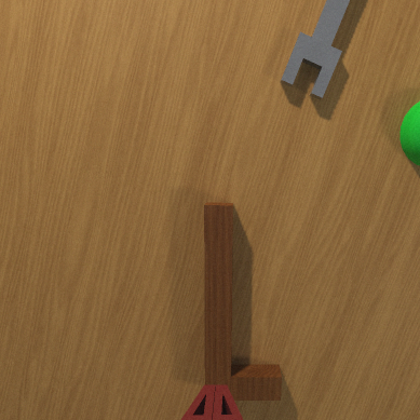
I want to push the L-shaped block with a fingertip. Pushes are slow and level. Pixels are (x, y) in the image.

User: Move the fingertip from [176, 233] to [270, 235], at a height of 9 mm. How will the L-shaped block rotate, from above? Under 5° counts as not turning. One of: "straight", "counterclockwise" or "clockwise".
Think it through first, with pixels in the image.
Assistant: In the image, it goes mostly right.
The center of mass is at [226, 320].
The push's line passes above the center of mass.
Pushing right, above the center of mass, turns it clockwise.
Answer: clockwise
